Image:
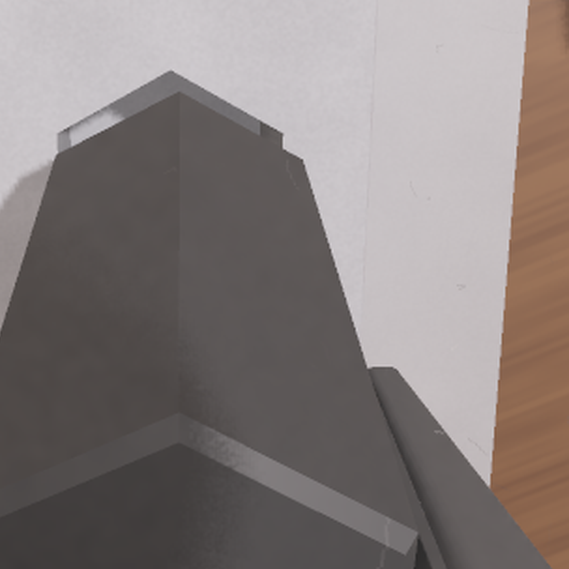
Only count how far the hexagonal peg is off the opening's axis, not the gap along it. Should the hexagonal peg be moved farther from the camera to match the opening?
Yes
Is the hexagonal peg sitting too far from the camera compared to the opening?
No
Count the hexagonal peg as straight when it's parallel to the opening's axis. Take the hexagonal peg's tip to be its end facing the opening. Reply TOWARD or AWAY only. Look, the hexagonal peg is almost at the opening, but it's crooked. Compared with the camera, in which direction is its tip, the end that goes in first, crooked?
TOWARD
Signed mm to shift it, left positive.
0.8 mm
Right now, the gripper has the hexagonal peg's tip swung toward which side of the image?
Right
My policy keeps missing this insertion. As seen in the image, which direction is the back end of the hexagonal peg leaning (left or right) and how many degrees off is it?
Left, 4 degrees
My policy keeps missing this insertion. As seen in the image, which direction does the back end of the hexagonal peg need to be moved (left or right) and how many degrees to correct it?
Right, 4 degrees
